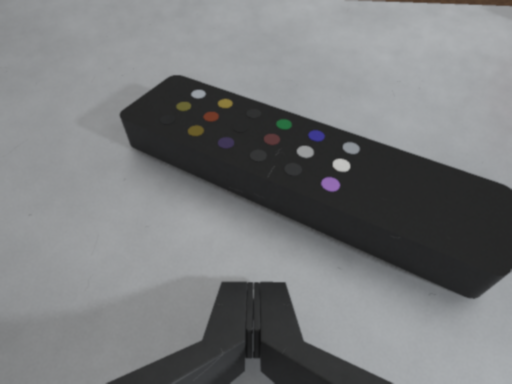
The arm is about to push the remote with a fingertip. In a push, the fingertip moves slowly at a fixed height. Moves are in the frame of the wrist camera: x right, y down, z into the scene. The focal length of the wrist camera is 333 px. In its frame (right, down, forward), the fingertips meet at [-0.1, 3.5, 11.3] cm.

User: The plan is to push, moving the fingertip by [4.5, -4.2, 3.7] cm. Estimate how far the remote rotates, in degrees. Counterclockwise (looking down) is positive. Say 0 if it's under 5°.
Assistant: 25

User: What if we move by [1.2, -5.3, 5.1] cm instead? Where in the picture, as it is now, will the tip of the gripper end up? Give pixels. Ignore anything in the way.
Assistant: [278, 155]

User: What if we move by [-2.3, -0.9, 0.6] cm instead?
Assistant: [190, 264]
